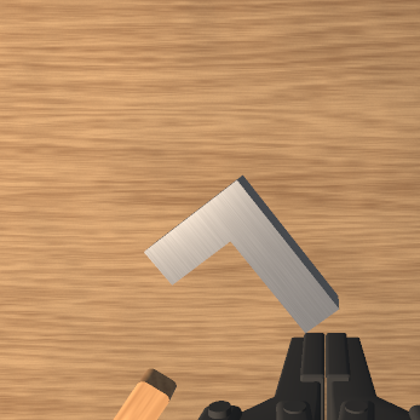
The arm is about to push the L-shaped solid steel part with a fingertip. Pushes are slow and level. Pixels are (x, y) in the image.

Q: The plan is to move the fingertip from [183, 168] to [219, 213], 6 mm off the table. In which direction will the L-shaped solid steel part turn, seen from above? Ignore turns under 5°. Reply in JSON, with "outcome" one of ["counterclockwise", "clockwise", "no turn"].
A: {"outcome": "no turn"}
